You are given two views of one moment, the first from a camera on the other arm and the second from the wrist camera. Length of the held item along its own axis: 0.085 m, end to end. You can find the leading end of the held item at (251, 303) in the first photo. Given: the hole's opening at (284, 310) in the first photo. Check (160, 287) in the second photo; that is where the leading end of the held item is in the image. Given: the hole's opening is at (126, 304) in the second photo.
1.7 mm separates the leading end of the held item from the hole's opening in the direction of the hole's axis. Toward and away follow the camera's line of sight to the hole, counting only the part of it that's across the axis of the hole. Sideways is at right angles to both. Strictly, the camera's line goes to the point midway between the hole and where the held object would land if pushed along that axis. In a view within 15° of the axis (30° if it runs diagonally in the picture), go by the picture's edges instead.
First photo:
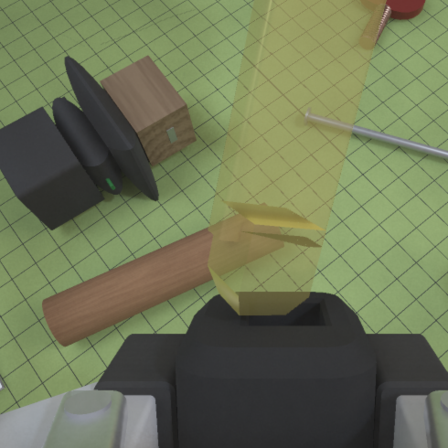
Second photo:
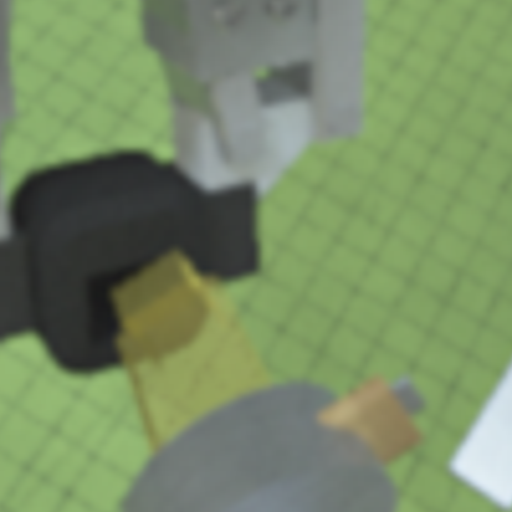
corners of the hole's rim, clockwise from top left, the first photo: (248, 299), (319, 299), (326, 324), (244, 324)
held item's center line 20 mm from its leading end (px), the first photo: (287, 149)
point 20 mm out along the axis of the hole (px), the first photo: (285, 158)
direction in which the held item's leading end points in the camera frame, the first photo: [-0.22, 0.94, 0.25]
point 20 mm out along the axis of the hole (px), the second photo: (188, 380)
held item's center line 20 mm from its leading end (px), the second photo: (189, 360)
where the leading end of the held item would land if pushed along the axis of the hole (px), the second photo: (156, 281)
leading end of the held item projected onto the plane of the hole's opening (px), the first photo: (251, 316)
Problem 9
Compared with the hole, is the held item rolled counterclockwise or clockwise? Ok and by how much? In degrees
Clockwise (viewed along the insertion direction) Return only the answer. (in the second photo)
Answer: 29° counterclockwise
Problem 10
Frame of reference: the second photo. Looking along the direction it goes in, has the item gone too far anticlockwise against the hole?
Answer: Yes
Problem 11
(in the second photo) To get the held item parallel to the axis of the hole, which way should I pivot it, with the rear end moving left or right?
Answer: right
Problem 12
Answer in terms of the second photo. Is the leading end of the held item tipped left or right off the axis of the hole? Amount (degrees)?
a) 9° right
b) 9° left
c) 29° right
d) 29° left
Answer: a
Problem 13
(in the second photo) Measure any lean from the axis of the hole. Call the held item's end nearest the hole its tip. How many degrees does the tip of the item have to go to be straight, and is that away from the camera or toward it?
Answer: 10°, toward the camera
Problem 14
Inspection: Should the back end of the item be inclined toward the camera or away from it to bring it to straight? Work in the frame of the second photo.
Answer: The back end should be inclined 10° away from the camera.
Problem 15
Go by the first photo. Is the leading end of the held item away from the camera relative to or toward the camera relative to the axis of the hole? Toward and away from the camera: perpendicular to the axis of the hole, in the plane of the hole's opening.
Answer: toward
